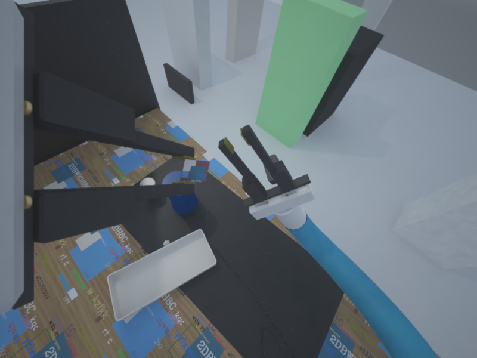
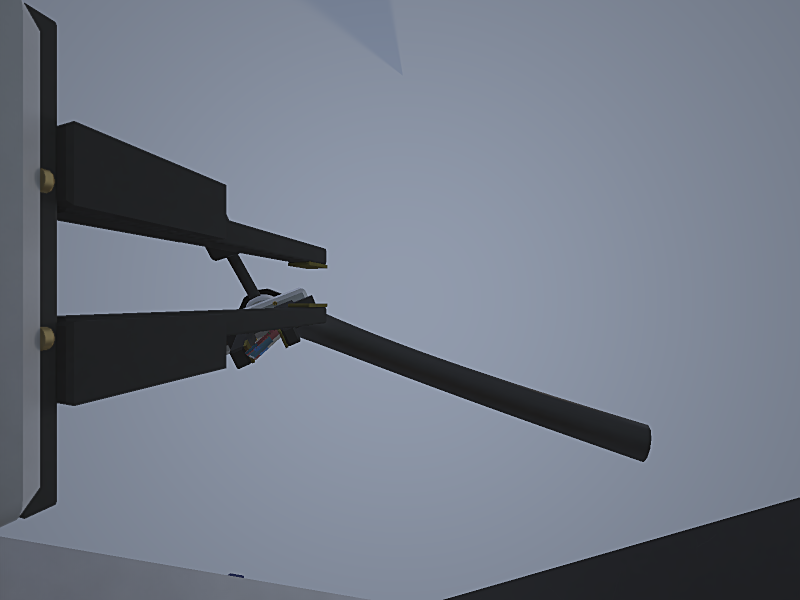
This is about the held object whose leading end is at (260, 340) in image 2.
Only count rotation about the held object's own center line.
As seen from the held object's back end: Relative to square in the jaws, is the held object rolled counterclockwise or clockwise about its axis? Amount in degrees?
Clockwise, 21°
